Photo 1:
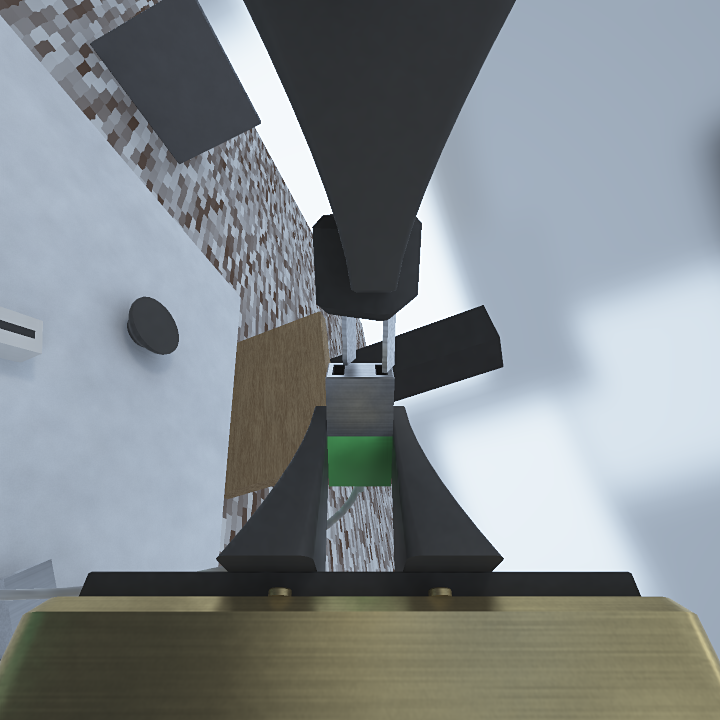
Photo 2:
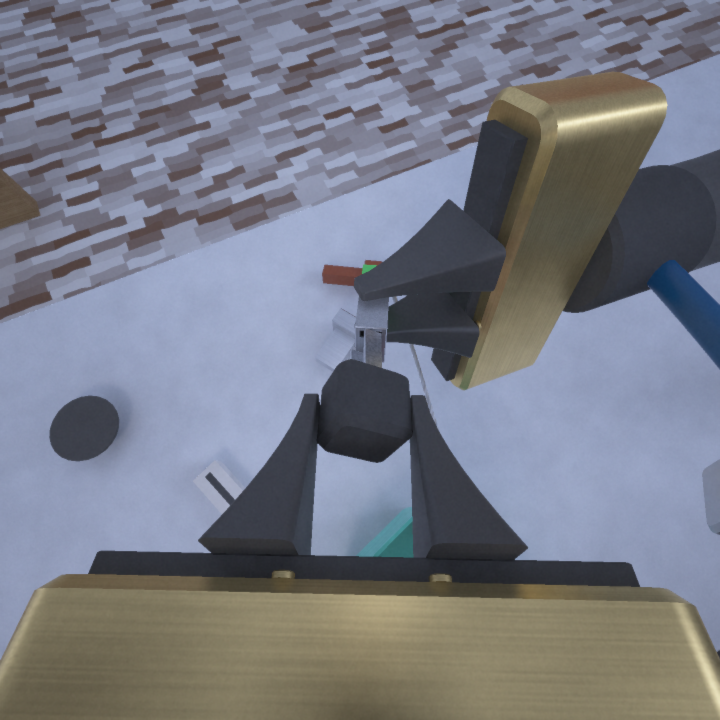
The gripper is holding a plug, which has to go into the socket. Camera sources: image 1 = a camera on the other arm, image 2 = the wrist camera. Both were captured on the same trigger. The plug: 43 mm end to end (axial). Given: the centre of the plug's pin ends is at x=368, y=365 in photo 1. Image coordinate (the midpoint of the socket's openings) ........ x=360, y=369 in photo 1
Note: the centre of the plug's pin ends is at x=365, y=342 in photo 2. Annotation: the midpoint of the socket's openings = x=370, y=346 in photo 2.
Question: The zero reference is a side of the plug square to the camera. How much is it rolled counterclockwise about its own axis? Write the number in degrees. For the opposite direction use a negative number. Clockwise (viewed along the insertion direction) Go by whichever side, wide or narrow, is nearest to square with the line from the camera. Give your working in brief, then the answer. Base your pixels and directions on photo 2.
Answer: Across its tip, its midline runs from x=357, y=339 to x=372, y=344
Square to the camera, that would run from x=357, y=341 to x=373, y=342
So it's rolled about 25° clockwise
Answer: -25
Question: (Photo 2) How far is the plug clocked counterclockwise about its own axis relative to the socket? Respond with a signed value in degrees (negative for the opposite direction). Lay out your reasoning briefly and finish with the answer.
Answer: Across its tip, its midline runs from x=357, y=339 to x=372, y=344
Matched to the socket, that would run from x=357, y=341 to x=373, y=342
So it's rolled about 25° clockwise
Answer: -25
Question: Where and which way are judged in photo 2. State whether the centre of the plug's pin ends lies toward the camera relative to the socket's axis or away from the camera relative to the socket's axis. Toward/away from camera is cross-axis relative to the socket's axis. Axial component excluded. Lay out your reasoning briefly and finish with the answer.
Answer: Photo 2: tip at x=365, y=342, socket at x=370, y=346
Photo 1: tip at x=368, y=365, socket at x=360, y=369
Let g be the gap along the axis, d the offset away from photo 2's camera, and s the offset to the right in photo 2
s ≈ -2.1 mm
In photo 2 it looks -1.3 mm out along the axis: 0.74 g + 0.67 d + 0.01 s = -1.3
In photo 1 it looks 2.6 mm across the axis (right is positive): -1.0 d - 0.05 s = 2.6
Solving: g = 0.5 mm, d = -2.5 mm
Answer: toward
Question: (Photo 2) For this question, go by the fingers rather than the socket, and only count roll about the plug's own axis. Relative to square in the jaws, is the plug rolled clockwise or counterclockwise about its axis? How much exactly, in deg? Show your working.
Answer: Across its tip, its midline runs from x=357, y=339 to x=372, y=344
Square in the fingers, that would run from x=357, y=341 to x=373, y=342
So it's rolled about 25° clockwise
Answer: clockwise, 25°
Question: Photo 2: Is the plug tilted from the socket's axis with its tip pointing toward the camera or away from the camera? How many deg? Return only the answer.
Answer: 0°
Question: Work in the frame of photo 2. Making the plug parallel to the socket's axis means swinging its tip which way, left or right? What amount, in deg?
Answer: right, 4°
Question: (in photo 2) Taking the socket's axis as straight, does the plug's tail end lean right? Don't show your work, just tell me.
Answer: yes
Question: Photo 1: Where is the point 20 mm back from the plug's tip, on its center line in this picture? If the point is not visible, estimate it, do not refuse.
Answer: x=368, y=301
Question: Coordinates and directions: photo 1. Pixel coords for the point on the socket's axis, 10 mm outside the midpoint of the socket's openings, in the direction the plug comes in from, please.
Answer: x=360, y=337
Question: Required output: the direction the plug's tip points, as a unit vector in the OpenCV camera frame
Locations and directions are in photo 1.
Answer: [0.00, 0.91, 0.41]
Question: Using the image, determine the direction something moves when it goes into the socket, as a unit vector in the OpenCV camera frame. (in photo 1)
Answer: [0.00, 0.94, 0.35]
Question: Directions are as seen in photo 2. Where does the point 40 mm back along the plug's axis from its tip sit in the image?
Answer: x=363, y=436
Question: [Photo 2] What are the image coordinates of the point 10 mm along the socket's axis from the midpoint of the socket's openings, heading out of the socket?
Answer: x=368, y=366
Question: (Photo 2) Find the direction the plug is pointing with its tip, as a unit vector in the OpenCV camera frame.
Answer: [0.02, -0.77, 0.64]
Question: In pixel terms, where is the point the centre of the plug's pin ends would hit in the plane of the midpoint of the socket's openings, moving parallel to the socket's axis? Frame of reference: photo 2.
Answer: x=365, y=341
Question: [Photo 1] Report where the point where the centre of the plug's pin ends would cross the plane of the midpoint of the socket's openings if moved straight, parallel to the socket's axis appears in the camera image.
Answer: x=368, y=367
